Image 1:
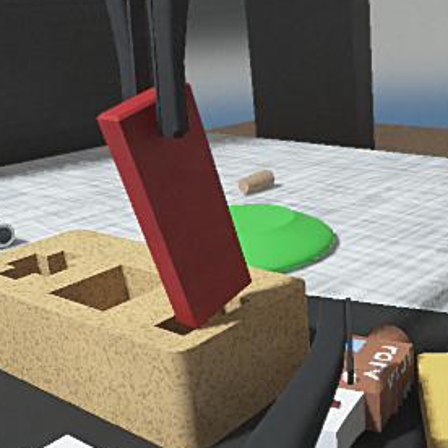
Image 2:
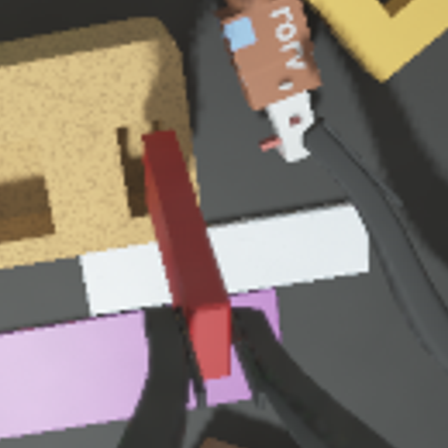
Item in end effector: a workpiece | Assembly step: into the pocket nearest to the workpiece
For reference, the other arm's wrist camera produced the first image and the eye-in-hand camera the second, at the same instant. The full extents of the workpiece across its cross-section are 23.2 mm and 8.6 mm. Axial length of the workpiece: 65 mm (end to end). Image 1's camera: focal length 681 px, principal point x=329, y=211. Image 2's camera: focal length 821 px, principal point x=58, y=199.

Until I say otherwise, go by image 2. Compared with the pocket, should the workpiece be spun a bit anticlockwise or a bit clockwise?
anticlockwise

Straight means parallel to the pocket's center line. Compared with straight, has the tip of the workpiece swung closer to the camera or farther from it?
closer

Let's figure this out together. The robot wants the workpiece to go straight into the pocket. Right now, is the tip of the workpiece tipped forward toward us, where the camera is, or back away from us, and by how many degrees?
Forward toward us, 16 degrees.

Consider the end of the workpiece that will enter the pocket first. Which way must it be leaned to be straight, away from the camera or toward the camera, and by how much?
Away from the camera, 16°

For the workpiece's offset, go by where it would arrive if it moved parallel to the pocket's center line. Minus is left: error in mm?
4.0 mm

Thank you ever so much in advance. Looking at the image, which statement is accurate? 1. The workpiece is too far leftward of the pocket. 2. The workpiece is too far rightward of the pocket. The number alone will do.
2

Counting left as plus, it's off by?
-4.0 mm

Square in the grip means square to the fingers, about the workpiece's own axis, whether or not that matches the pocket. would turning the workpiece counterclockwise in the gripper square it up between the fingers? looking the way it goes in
no

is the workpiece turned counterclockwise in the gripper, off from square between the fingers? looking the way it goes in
yes

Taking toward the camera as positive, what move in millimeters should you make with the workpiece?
-1.5 mm

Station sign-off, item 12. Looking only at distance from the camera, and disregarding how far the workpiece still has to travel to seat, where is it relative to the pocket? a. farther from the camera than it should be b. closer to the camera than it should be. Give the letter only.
b

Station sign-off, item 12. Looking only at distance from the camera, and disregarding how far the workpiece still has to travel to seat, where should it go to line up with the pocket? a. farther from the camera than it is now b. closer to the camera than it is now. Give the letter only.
a
